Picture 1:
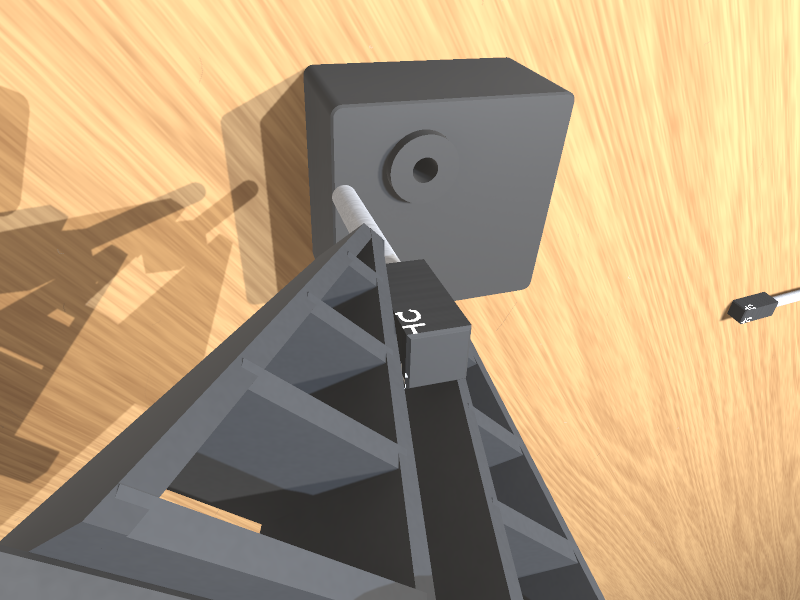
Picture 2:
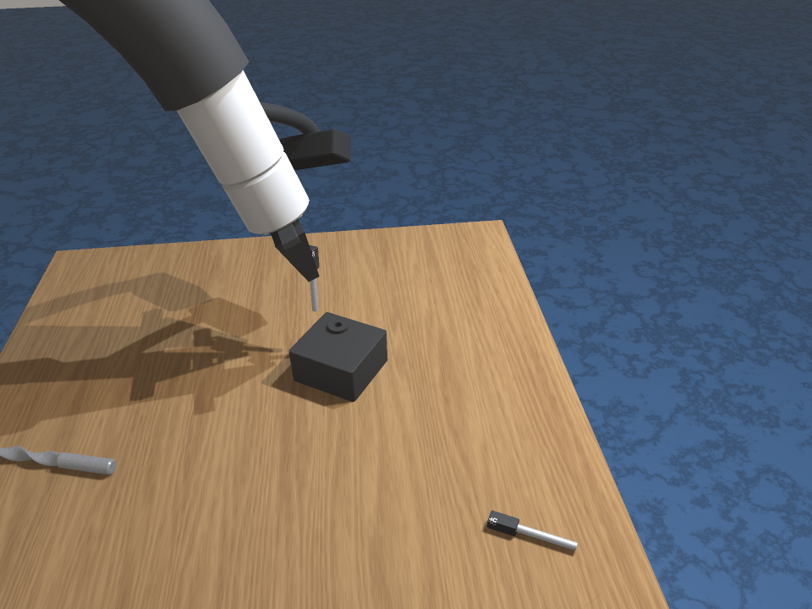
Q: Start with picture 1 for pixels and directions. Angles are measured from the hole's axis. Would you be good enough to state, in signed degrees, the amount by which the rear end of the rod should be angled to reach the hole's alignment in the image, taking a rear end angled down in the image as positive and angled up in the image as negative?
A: +6°
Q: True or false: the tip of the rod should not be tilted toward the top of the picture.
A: False
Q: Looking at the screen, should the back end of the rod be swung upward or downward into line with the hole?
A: downward
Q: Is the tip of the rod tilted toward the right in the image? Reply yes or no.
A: yes
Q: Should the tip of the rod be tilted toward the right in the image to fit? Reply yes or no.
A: no
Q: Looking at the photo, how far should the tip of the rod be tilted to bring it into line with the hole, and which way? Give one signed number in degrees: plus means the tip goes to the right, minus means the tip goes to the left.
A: -2°
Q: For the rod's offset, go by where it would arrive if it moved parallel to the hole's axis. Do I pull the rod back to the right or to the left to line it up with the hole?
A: right
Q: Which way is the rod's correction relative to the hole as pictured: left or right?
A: Right
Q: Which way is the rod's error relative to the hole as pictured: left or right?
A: Left
